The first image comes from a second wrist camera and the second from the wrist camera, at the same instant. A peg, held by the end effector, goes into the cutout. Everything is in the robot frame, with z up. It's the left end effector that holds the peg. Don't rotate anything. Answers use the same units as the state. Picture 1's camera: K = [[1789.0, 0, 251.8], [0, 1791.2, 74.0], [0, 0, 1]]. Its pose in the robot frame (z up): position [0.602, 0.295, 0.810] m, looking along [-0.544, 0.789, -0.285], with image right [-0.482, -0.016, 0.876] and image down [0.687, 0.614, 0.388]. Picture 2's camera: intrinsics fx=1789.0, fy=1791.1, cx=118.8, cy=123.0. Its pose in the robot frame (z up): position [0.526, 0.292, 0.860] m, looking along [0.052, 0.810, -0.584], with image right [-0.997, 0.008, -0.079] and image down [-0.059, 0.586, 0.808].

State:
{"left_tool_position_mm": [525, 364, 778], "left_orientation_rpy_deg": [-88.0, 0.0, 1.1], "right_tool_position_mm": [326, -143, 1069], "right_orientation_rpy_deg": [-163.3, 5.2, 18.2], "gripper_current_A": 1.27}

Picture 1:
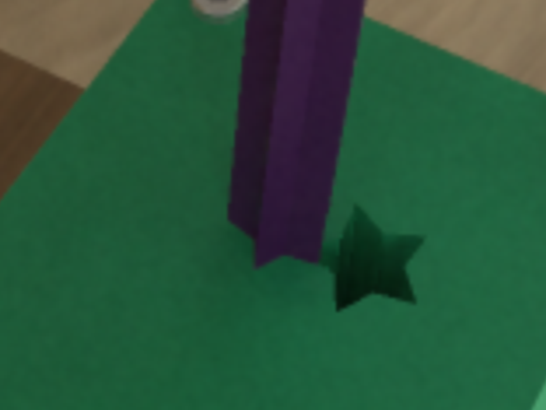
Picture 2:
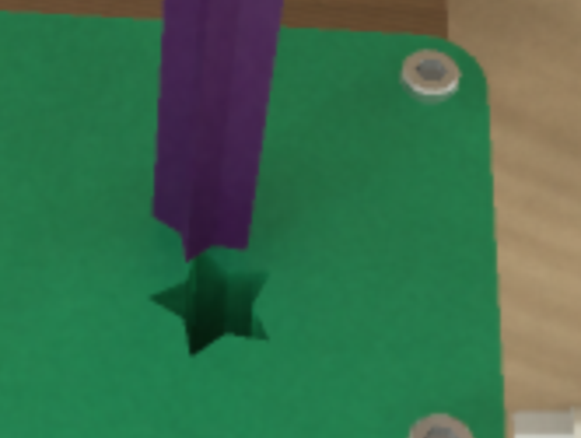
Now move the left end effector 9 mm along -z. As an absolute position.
[525, 364, 769]

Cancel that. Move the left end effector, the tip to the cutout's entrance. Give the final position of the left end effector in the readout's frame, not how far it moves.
[524, 364, 786]
